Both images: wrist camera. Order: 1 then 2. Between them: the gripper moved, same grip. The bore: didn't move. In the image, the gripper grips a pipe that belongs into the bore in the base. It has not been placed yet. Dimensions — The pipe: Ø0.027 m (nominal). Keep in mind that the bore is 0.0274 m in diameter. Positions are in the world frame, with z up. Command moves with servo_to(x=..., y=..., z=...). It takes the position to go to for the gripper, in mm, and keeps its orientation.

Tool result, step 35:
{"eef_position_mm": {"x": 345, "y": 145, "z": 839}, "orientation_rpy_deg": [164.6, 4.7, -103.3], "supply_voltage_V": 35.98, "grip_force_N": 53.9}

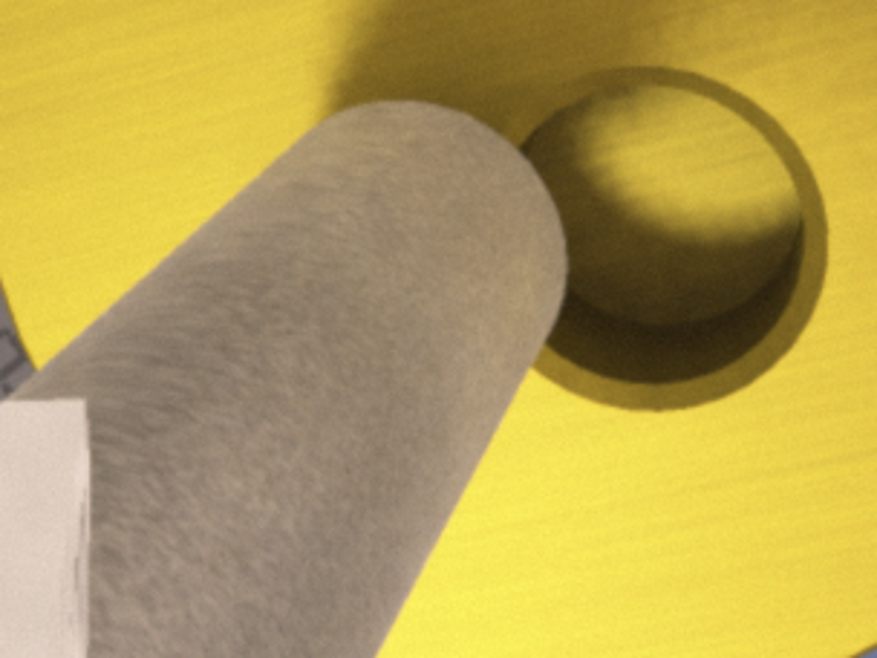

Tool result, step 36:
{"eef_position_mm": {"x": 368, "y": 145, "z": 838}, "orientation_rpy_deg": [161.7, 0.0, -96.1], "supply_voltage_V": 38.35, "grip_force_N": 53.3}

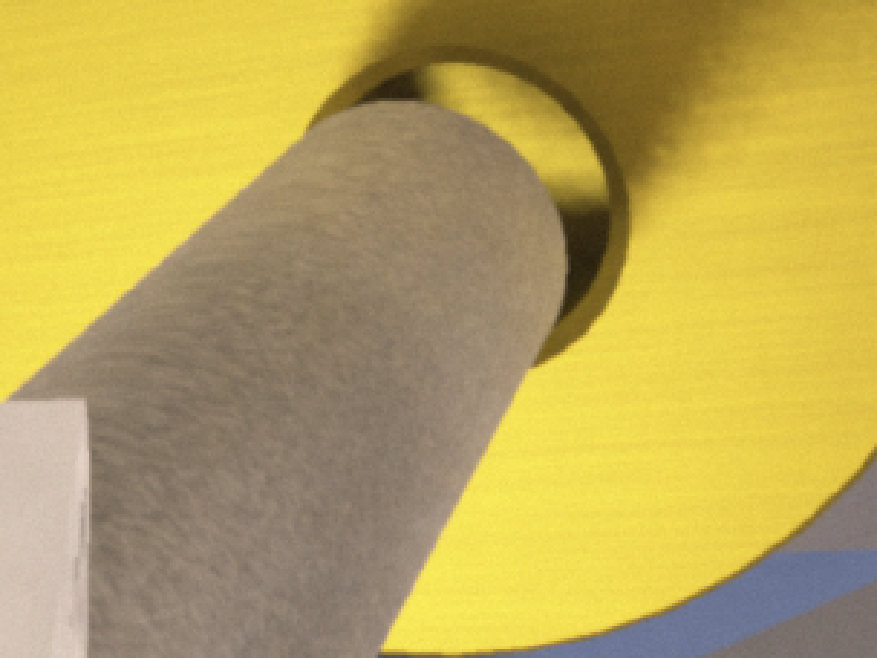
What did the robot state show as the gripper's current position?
{"x": 368, "y": 145, "z": 838}

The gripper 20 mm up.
servo_to(x=368, y=145, z=858)
